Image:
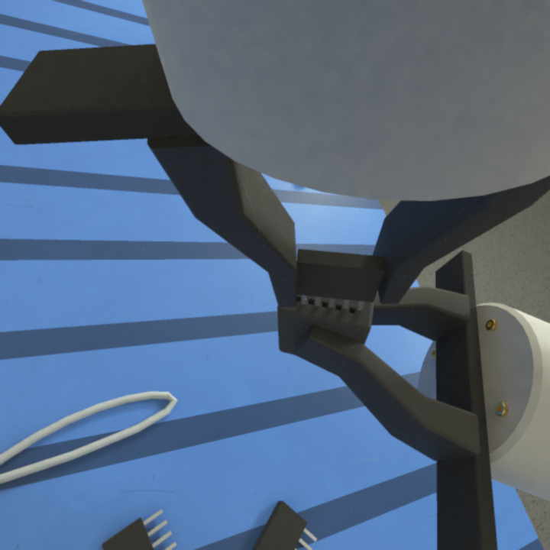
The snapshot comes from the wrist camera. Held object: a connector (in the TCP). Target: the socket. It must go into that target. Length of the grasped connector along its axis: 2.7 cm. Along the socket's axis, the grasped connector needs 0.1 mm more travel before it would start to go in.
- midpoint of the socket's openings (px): x=324, y=304
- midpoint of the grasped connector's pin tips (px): x=331, y=305
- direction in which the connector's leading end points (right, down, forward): [0.03, 0.60, 0.80]
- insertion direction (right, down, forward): [0.03, 0.60, 0.80]
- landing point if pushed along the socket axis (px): x=331, y=305
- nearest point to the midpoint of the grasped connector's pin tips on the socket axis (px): x=324, y=304
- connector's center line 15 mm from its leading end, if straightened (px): x=336, y=281
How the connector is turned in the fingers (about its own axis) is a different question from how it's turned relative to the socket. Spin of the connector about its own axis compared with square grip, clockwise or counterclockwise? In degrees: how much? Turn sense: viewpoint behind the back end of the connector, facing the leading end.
8 degrees clockwise
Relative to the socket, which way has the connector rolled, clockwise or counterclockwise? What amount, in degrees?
7 degrees counterclockwise
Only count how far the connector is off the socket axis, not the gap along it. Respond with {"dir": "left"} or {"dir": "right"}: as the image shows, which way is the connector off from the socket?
{"dir": "right"}
